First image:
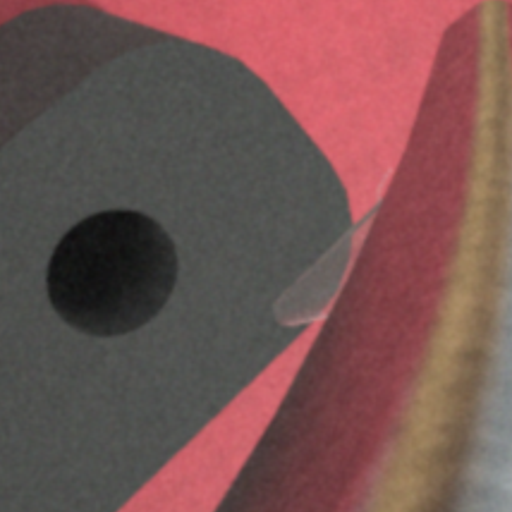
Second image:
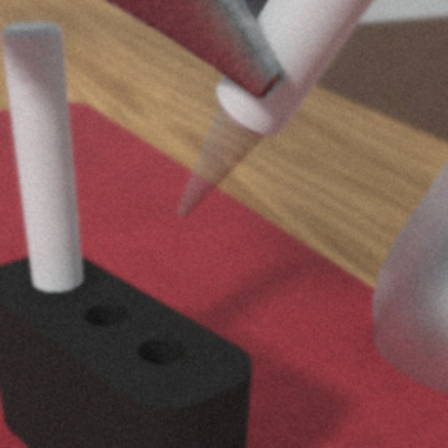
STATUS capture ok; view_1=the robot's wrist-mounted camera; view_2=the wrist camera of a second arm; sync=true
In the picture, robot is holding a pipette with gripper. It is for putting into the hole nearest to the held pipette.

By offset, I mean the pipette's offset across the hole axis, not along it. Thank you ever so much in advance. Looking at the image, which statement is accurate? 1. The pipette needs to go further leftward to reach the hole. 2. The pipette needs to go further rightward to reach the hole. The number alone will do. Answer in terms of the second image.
1
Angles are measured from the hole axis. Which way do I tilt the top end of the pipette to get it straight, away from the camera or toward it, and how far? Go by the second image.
Away from the camera, 18 degrees
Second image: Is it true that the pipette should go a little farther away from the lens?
Yes
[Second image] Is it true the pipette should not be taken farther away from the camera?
No
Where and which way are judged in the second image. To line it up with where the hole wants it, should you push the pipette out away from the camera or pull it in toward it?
Push out
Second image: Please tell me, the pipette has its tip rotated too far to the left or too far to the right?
Too far to the left.
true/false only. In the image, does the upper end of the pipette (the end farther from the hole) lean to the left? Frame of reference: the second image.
false
